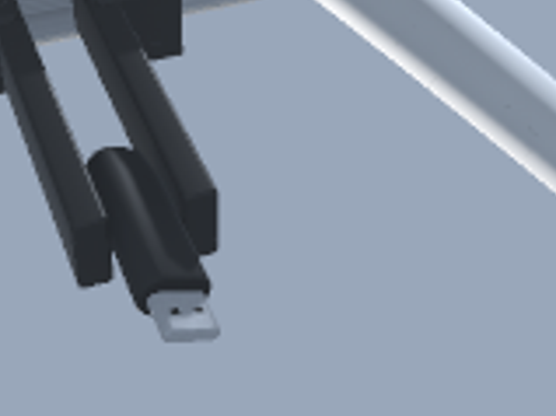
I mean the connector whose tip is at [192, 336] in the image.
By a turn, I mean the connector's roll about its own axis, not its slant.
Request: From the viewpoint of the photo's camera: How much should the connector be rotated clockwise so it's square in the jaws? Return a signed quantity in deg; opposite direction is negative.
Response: -20
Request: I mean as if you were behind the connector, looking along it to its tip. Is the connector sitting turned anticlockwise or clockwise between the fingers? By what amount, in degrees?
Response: Anticlockwise, 20°
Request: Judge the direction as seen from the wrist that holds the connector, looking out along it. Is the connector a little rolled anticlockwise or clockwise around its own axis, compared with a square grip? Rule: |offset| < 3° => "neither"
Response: Anticlockwise
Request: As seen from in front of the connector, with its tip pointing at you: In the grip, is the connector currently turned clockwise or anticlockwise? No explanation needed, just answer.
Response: Clockwise
